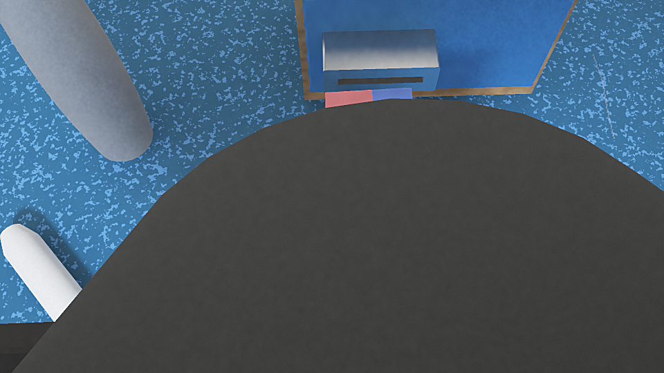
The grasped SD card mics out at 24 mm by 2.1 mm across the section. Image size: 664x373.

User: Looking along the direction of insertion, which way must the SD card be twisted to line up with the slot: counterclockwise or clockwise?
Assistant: clockwise

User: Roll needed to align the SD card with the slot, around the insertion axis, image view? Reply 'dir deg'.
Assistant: cw 3

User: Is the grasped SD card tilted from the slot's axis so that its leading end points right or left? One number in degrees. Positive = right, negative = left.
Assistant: 0

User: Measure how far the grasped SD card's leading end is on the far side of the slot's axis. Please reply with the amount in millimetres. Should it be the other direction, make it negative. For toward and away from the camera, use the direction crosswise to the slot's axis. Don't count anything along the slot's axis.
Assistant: -3.9

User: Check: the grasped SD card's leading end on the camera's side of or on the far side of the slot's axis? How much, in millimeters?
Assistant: 3.9 mm to the camera's side

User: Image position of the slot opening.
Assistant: (380, 80)

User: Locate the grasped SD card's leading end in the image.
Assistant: (368, 91)

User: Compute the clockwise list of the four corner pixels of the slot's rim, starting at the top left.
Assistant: (337, 79), (423, 76), (422, 82), (337, 84)

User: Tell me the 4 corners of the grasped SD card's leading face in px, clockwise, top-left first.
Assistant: (325, 92), (411, 86), (411, 91), (325, 96)

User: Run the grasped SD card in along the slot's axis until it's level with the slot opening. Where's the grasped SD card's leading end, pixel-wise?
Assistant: (367, 73)
